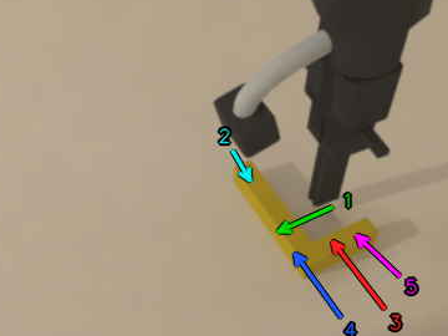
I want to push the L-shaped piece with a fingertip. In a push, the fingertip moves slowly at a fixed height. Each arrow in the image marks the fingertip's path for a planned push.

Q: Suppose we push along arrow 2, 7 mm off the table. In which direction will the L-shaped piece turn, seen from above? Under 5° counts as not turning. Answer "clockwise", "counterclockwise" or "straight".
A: straight
